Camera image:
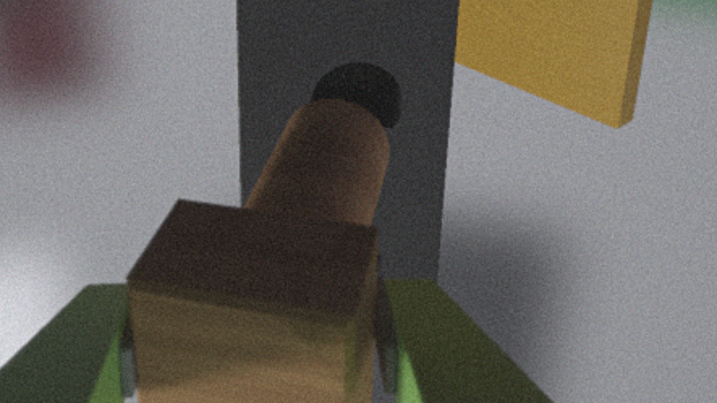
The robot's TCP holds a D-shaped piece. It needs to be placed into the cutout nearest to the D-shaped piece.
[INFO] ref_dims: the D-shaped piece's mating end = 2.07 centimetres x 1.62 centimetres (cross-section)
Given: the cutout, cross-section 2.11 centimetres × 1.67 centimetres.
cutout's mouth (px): (356, 104)
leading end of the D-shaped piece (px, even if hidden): (336, 144)
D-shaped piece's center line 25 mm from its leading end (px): (308, 217)
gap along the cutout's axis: 28.2 mm
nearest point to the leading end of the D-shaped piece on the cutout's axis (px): (370, 170)
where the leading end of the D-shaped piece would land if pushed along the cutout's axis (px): (327, 81)
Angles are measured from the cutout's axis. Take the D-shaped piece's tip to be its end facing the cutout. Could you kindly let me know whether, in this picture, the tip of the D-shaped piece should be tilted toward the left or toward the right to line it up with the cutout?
The tip should be tilted toward the left.
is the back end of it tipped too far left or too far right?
left
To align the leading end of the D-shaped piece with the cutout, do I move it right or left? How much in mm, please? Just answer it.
right, 5.6 mm
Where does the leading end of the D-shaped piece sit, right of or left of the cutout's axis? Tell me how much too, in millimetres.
left, 5.6 mm
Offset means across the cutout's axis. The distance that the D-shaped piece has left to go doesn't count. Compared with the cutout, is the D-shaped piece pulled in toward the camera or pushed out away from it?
Pulled in
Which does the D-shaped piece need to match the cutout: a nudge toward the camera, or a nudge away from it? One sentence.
It needs a nudge away from the camera.
